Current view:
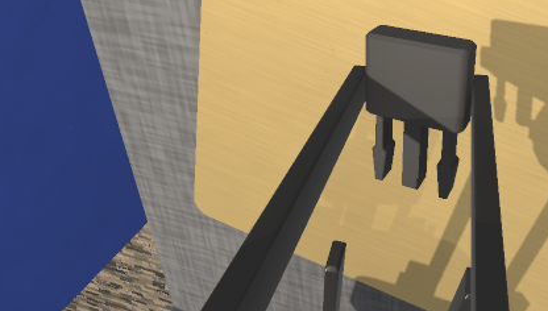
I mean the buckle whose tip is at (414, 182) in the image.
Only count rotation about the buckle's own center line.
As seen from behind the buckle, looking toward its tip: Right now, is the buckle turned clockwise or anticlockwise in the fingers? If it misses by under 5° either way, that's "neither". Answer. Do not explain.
Clockwise
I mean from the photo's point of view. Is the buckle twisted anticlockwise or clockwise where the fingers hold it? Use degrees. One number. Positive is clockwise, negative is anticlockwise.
16
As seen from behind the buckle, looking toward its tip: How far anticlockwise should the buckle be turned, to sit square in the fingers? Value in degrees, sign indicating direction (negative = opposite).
16
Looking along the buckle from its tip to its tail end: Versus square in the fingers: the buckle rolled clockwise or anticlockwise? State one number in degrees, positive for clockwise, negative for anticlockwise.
-16
